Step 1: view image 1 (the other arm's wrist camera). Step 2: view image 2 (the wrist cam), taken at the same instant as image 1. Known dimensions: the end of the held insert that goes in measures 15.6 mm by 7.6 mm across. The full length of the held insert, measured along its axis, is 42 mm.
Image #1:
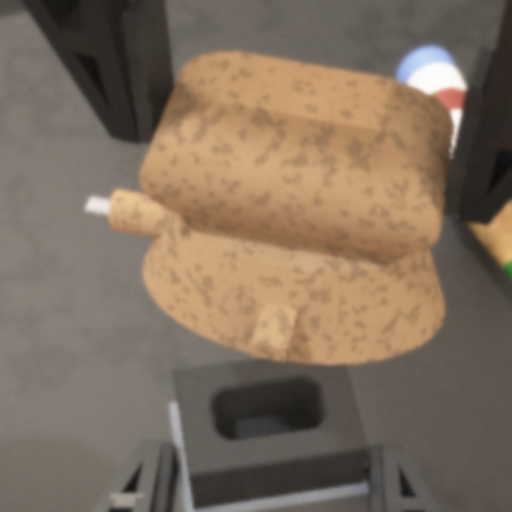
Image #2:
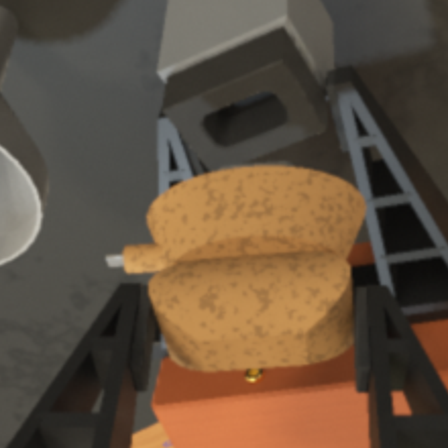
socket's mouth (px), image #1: (268, 407)
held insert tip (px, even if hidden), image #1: (290, 334)
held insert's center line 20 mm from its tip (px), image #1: (297, 237)
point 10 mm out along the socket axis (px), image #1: (268, 371)
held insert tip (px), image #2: (256, 177)
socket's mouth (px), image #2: (245, 121)
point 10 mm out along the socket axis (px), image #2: (243, 153)
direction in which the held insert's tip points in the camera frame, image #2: [-0.02, -0.75, 0.66]
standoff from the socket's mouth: 0.0184 m
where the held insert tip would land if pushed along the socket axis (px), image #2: (259, 115)
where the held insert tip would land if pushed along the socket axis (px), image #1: (288, 404)
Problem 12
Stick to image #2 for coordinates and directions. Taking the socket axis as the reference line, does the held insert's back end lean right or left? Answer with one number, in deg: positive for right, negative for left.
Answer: 1
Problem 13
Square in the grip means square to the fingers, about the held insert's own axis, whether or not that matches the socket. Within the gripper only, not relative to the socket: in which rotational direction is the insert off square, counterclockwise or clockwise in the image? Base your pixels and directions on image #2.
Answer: Counterclockwise
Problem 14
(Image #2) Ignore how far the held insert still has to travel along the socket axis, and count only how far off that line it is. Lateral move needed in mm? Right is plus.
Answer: -2.8 mm
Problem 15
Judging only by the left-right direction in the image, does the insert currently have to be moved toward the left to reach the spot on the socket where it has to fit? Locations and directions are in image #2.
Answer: Yes
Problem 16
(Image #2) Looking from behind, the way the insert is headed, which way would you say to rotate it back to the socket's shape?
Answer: Counterclockwise.
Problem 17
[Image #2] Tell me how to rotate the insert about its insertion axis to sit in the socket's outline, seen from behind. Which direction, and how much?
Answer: Counterclockwise, 22 degrees
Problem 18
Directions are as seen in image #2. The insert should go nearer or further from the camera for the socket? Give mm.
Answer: Further, 1.7 mm.
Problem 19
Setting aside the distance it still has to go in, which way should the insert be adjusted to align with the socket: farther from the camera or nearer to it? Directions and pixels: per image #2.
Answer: Farther
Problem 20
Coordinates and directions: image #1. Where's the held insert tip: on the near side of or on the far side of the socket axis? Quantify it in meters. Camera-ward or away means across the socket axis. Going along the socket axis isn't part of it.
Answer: 0.0007 m to the far side
